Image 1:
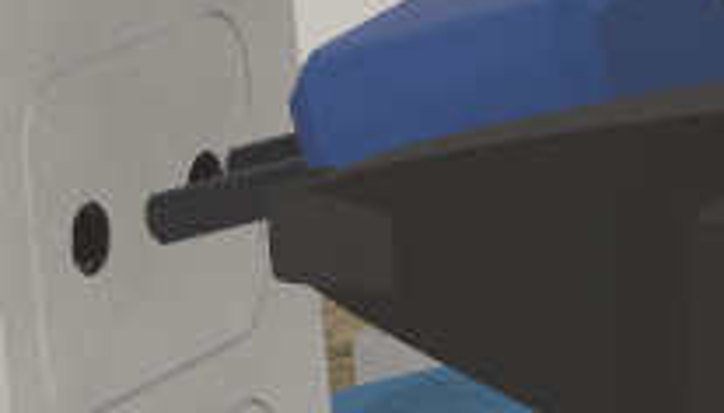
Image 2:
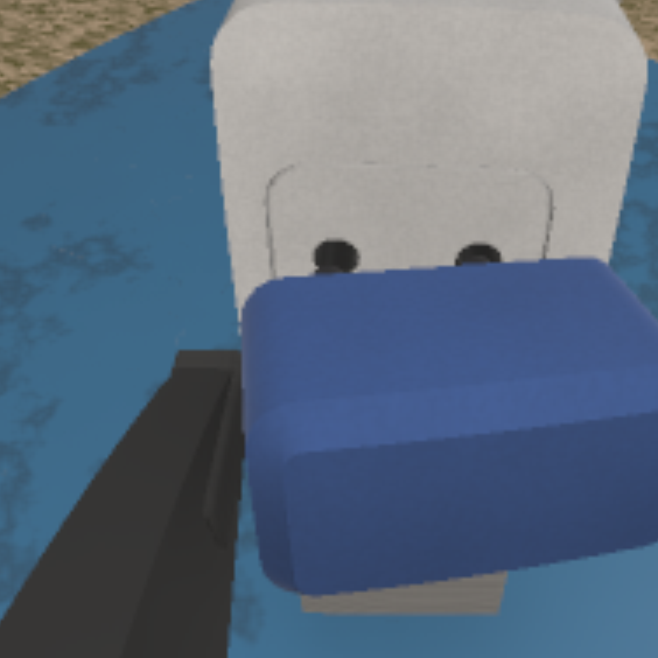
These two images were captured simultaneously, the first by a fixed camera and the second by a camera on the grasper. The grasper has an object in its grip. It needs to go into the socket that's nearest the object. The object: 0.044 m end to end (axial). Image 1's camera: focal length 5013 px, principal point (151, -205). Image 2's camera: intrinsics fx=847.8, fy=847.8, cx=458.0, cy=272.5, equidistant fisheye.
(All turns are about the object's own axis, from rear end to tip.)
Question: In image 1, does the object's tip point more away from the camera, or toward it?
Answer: Away
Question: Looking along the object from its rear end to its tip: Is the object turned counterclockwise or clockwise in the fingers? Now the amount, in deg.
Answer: Clockwise, 2.4°
